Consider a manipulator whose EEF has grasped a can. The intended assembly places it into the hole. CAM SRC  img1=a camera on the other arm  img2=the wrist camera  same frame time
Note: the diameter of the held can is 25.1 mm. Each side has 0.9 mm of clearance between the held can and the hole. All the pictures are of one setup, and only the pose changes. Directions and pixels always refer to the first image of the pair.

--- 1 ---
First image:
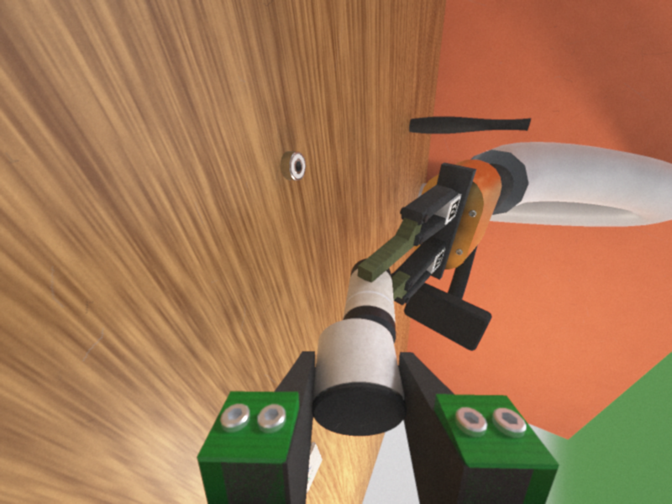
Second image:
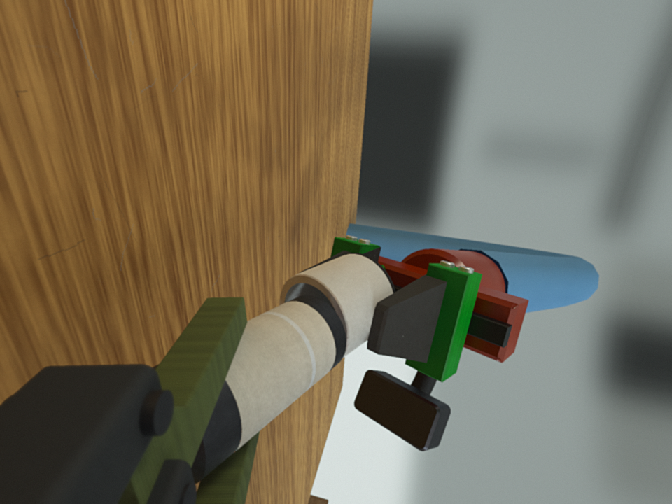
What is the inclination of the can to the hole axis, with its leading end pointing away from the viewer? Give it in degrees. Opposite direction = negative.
-5
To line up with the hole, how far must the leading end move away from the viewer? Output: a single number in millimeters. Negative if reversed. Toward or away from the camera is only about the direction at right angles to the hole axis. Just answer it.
-0.7
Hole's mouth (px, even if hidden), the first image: (355, 344)
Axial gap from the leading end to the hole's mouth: 3.1 mm

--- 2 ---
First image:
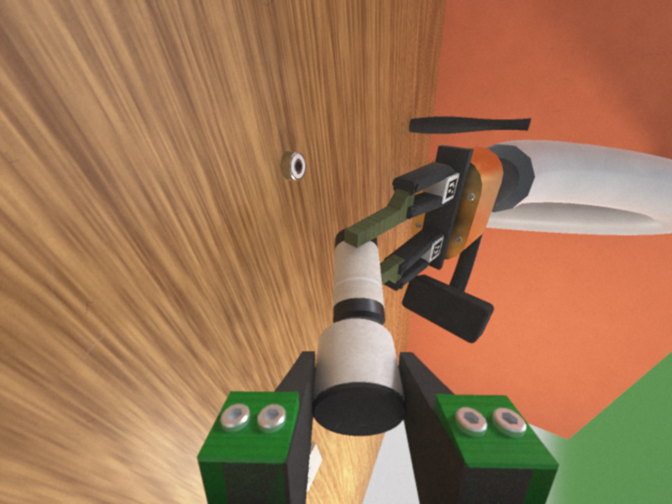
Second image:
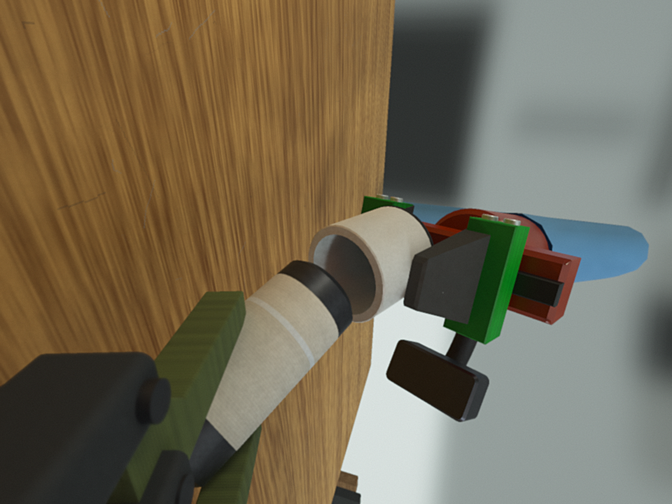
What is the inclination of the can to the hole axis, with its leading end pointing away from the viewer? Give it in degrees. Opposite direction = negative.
20
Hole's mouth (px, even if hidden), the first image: (355, 344)
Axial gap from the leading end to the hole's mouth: 10.7 mm

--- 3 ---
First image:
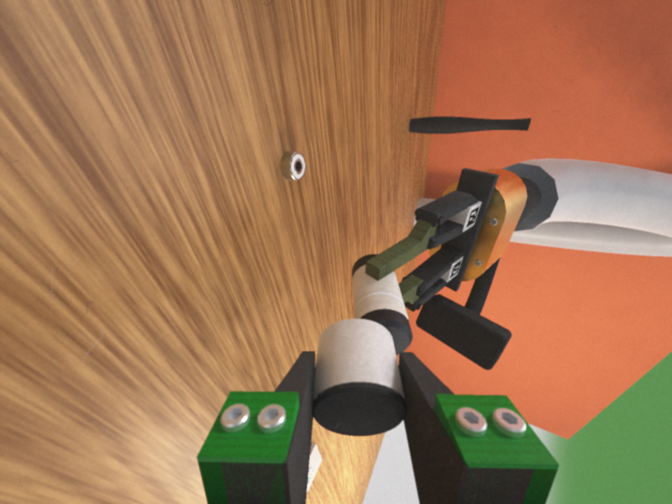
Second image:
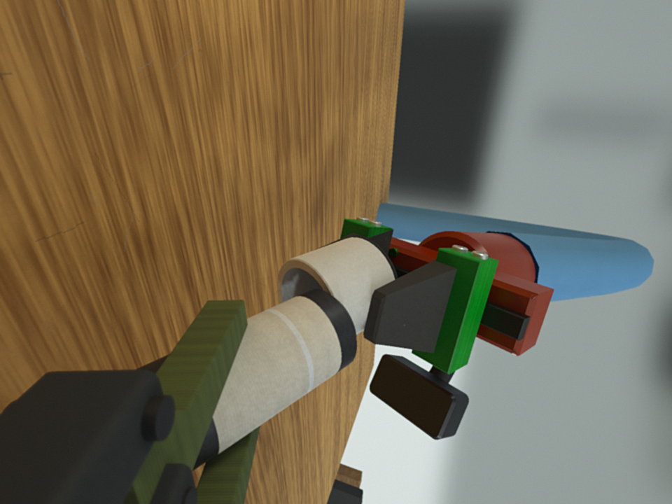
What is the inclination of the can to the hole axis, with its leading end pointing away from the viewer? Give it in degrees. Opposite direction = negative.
0
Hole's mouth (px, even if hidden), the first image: (355, 344)
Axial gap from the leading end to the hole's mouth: 0.1 mm

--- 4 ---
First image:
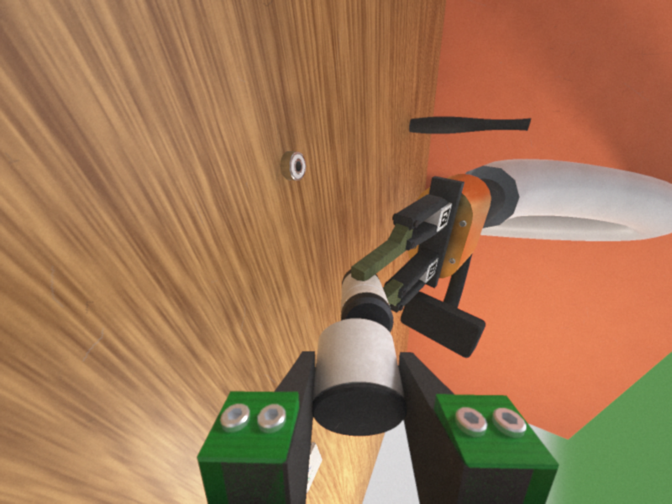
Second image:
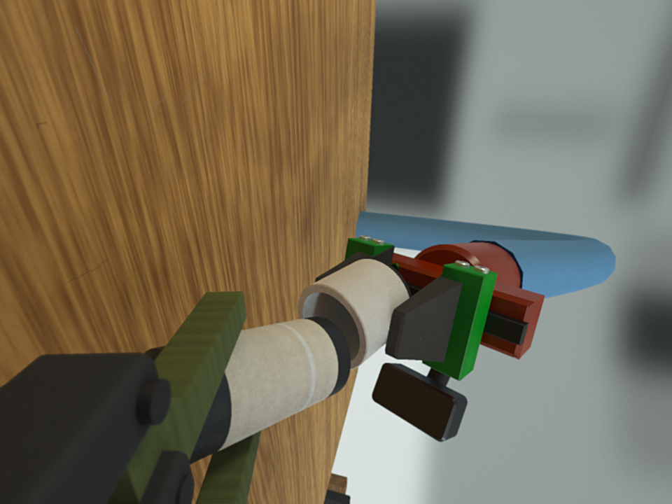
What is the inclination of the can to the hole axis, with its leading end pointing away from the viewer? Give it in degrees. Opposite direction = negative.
-19
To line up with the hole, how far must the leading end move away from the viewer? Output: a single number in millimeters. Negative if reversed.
1.7
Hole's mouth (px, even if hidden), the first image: (355, 344)
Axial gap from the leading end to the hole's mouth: 9.8 mm

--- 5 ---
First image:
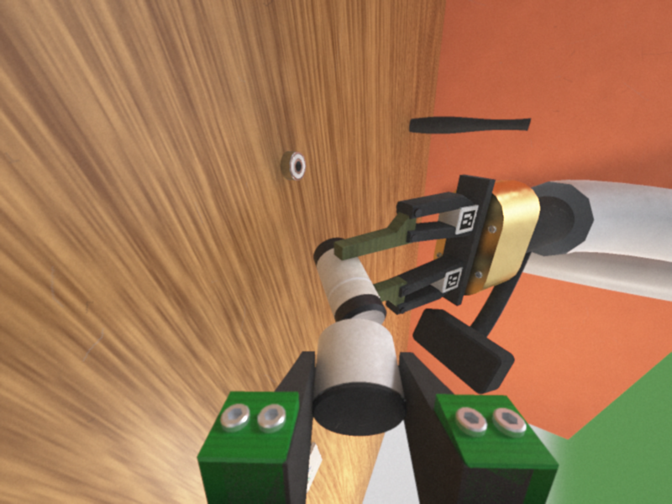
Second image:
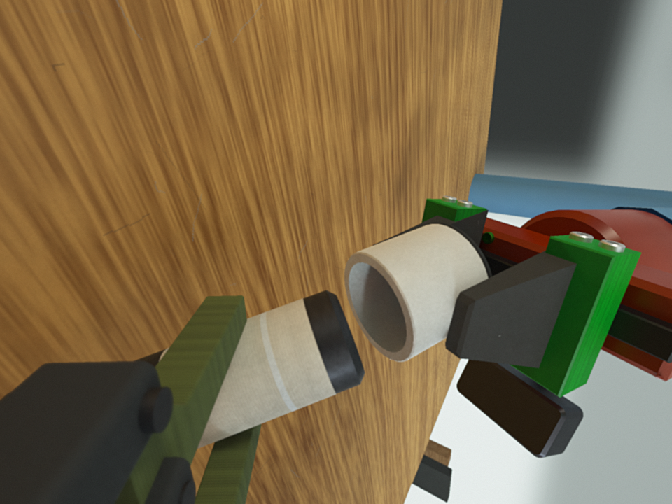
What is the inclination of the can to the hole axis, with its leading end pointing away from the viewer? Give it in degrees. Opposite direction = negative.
11
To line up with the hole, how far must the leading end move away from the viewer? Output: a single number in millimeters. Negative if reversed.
-0.6
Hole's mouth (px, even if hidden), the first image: (355, 344)
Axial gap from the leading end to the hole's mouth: 11.6 mm
